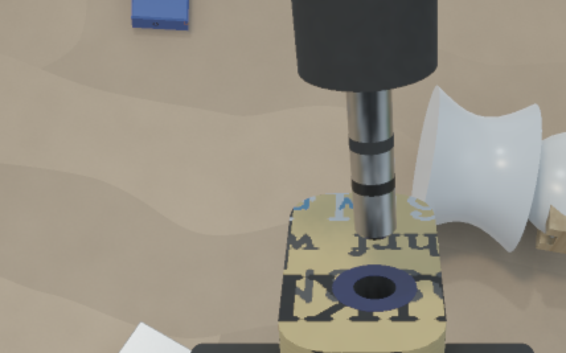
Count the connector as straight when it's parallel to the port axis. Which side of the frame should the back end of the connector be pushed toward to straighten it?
Right

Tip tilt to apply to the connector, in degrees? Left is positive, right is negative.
+3°

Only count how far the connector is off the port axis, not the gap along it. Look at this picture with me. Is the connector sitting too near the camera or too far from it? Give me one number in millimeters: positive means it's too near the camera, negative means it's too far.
+3 mm

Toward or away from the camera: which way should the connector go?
Away from the camera

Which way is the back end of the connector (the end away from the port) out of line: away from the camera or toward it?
Away from the camera

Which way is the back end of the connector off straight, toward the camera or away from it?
Away from the camera, by 2°.

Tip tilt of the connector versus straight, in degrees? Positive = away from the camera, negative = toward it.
-2°
